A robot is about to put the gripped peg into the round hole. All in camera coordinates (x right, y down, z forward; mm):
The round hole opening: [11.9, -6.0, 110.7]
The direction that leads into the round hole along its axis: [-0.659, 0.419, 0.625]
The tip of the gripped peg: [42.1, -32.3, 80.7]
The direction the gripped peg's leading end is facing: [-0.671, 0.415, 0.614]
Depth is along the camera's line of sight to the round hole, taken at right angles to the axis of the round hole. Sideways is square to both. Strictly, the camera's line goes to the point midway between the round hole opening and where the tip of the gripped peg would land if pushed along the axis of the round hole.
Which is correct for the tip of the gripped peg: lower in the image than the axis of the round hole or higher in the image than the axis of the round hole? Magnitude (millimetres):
higher, 6 mm

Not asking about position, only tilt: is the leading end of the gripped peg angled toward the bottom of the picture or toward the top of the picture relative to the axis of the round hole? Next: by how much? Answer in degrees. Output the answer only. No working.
up, 1°

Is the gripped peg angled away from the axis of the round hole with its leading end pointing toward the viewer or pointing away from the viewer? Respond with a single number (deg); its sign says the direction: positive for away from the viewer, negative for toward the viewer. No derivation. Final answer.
-1
